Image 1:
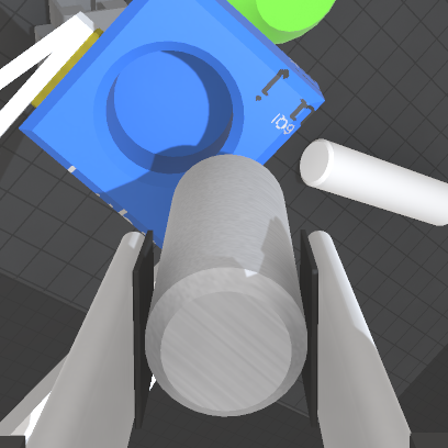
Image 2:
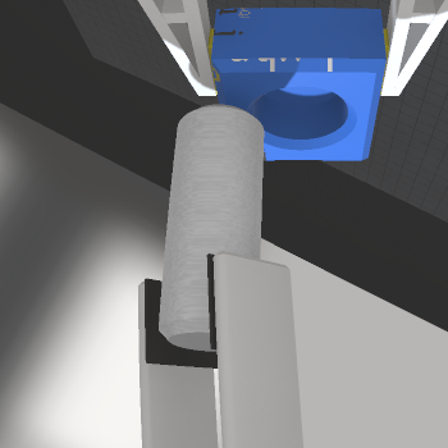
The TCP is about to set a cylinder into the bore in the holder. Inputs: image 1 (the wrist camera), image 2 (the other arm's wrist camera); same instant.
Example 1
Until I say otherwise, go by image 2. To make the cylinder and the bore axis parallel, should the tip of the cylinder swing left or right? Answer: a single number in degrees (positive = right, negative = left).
0

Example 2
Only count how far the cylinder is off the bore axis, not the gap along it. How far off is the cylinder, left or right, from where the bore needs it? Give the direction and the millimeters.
17.5 mm left

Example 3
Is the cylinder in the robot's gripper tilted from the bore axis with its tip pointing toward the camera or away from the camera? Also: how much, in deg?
0°

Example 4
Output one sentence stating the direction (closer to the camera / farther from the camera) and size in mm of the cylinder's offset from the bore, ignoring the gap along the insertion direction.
The cylinder is 2.7 mm closer to the camera.

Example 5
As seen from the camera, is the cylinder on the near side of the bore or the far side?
near
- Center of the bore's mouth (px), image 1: (168, 115)
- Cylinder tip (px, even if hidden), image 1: (228, 204)
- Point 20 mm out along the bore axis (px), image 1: (158, 149)
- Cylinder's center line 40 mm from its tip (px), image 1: (226, 317)
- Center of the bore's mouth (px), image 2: (300, 120)
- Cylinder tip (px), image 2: (221, 124)
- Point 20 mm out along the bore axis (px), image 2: (300, 199)
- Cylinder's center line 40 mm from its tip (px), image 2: (210, 300)
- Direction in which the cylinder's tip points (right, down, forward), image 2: [0.00, -0.91, 0.42]
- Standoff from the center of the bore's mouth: 3.4 mm
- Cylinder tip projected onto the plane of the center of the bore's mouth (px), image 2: (222, 111)
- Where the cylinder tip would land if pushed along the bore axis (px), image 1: (228, 197)

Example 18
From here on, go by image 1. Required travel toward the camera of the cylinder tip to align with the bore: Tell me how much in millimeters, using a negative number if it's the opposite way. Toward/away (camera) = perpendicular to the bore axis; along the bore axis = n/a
13.0

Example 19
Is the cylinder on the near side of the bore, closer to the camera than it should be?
No

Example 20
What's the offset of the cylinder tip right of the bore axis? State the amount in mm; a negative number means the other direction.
12.1
